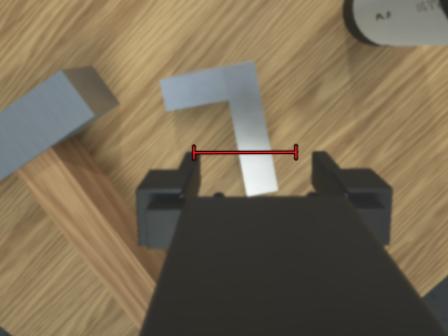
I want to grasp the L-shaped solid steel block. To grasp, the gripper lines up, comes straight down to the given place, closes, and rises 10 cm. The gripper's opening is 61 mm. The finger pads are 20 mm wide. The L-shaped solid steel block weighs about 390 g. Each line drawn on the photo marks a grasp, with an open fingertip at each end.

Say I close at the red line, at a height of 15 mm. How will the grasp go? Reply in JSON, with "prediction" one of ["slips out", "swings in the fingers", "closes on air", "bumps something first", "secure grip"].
{"prediction": "secure grip"}
